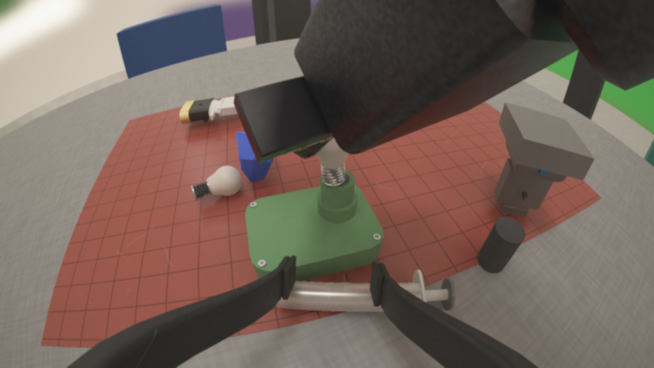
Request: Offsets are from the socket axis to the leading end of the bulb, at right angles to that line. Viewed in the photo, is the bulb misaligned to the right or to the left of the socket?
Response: Left

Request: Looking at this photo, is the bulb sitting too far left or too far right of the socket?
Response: It's sitting too far left.

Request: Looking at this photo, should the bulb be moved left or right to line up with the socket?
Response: It should be moved right.

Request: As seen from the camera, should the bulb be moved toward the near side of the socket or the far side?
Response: far

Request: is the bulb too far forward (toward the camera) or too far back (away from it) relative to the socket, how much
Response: too far forward, 1.3 mm

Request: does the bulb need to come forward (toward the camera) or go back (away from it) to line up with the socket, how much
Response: back, 1.3 mm

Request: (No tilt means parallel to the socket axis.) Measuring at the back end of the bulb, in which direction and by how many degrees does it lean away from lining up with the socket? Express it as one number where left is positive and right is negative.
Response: +2°

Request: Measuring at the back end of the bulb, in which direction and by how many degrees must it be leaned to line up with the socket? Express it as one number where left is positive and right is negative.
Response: -2°
